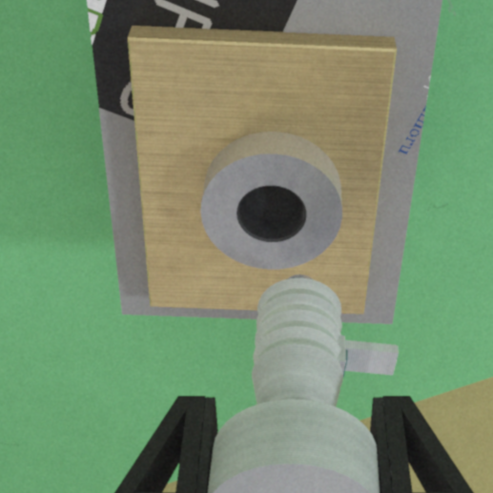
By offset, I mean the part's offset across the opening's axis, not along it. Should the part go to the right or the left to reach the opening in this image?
The left

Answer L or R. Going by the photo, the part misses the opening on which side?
R

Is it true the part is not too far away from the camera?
No

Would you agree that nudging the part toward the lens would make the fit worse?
No

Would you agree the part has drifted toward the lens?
No
